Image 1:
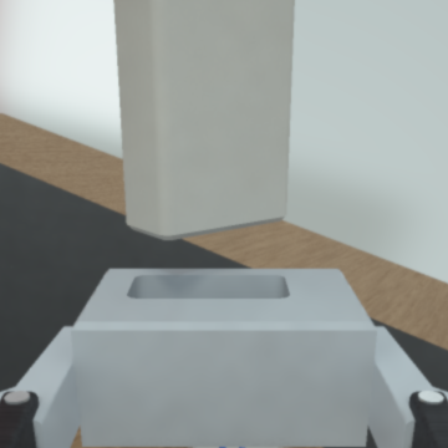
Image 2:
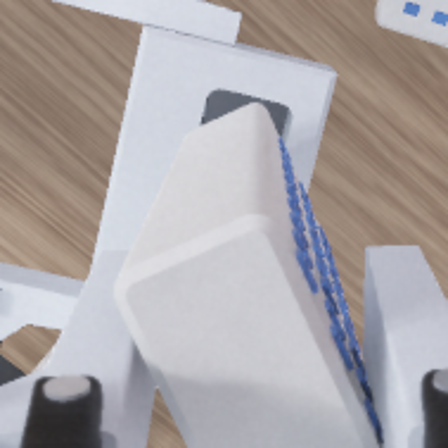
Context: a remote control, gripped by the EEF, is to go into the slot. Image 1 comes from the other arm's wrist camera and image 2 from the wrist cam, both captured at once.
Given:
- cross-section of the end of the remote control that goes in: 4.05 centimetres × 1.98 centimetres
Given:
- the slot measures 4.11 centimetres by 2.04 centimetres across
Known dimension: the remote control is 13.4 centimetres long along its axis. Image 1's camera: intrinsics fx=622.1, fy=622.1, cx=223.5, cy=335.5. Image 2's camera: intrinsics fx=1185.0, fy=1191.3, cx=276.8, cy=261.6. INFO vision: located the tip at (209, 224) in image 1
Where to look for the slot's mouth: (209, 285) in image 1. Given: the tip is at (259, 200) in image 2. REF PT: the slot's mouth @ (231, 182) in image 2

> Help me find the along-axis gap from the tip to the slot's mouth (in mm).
14.8 mm
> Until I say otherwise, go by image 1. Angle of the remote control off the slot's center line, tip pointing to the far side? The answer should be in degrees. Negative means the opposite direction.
0
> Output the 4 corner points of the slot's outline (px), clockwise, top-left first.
(135, 274), (284, 274), (291, 298), (124, 298)
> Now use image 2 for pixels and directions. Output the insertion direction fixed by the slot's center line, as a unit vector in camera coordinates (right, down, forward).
[-0.02, -0.22, 0.97]
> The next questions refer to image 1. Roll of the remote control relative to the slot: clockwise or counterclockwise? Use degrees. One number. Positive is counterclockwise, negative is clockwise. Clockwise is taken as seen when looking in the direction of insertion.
38
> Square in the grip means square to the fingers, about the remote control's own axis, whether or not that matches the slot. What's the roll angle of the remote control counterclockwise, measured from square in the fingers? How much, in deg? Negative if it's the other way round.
24
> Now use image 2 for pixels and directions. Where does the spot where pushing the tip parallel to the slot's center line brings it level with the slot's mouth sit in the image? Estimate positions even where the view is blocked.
(259, 189)
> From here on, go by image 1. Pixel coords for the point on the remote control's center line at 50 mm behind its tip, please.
(207, 11)
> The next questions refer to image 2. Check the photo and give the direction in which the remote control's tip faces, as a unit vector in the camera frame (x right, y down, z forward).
[-0.02, -0.22, 0.97]
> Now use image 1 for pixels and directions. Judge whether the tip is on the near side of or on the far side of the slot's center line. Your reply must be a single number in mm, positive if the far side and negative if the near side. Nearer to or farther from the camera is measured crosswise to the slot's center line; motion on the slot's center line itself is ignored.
6.5
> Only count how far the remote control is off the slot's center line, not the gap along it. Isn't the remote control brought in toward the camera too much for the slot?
No
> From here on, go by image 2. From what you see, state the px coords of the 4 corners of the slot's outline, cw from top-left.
(209, 85), (295, 106), (253, 276), (169, 256)
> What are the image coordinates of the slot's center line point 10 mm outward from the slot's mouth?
(231, 189)
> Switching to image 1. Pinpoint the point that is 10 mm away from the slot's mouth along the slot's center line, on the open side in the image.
(208, 248)
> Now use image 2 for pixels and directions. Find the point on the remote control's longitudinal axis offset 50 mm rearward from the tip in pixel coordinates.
(260, 248)
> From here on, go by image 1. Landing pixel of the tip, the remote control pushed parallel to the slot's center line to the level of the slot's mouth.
(209, 278)
